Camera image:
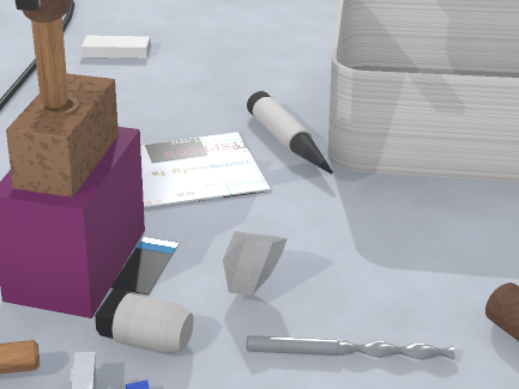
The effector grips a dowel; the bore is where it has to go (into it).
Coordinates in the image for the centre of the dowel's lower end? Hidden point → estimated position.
(54, 99)
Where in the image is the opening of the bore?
(58, 104)
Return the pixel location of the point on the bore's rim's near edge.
(59, 111)
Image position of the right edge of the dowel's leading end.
(64, 98)
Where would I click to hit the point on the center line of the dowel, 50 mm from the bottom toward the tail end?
(47, 27)
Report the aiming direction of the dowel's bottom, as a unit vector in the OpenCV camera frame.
[0.02, 0.62, 0.78]
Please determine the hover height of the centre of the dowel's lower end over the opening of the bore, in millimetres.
2 mm
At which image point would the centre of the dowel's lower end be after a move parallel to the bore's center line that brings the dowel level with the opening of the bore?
(54, 104)
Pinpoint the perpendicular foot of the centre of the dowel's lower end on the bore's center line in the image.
(58, 100)
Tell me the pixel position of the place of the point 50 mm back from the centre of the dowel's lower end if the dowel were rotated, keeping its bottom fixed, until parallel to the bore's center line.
(45, 2)
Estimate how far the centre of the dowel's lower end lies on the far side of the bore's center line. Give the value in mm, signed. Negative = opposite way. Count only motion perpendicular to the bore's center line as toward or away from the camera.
1
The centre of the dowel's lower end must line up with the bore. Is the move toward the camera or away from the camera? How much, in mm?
toward, 1 mm
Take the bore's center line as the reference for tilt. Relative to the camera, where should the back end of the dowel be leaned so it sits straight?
Away from the camera
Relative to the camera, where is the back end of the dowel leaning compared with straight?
Toward the camera
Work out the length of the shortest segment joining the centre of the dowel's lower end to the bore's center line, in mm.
2 mm
